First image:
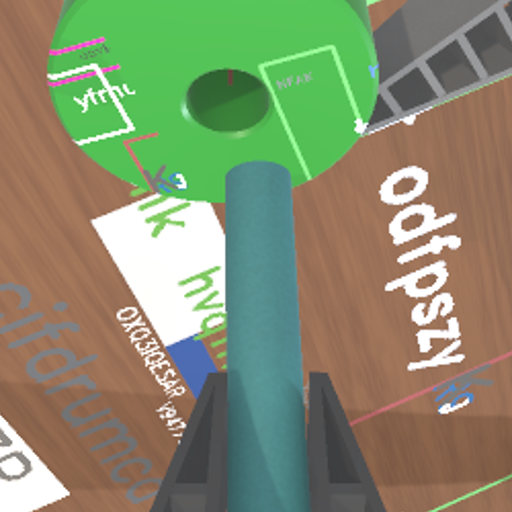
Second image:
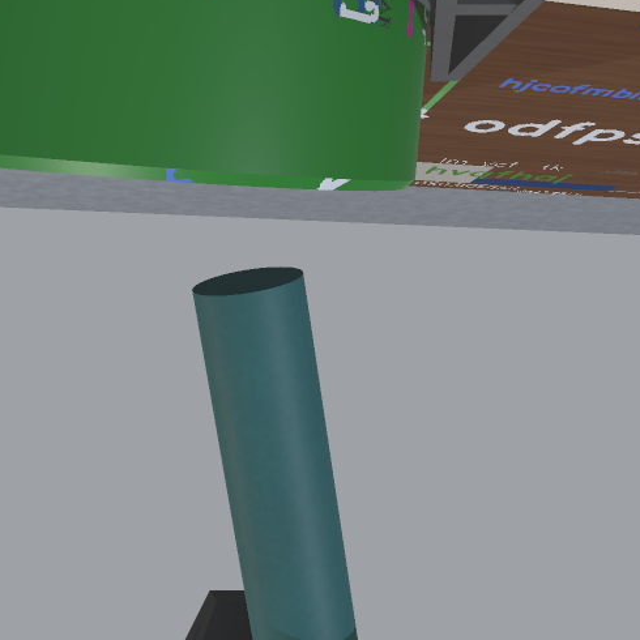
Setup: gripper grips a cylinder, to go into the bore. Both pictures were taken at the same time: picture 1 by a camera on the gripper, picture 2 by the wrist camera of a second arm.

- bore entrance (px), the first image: (227, 104)
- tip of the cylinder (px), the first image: (258, 178)
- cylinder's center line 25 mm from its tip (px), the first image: (262, 311)
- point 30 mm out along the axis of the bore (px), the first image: (223, 229)
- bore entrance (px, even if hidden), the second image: (167, 168)
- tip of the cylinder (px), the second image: (248, 280)
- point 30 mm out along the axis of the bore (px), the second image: (150, 440)
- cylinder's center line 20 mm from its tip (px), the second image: (276, 453)
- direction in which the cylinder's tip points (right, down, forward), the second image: [-0.12, -0.97, -0.20]
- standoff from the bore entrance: 11.3 mm
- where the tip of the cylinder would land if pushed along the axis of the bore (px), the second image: (255, 176)
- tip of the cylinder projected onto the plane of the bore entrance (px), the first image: (257, 135)

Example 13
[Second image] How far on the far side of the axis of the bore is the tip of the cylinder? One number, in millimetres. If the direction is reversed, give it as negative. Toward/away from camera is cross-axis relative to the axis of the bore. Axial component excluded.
-2.5

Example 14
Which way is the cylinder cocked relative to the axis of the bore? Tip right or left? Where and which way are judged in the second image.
left

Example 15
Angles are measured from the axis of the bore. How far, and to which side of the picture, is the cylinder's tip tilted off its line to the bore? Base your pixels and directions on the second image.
13° to the left

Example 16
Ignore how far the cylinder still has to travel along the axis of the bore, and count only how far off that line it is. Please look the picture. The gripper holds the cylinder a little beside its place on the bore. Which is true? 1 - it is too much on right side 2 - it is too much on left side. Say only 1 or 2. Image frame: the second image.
1

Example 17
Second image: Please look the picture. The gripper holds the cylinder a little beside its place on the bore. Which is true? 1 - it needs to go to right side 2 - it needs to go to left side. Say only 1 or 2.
2

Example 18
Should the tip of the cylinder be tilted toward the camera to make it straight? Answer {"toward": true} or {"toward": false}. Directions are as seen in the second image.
{"toward": false}

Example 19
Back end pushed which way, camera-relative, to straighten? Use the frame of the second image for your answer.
Toward the camera.
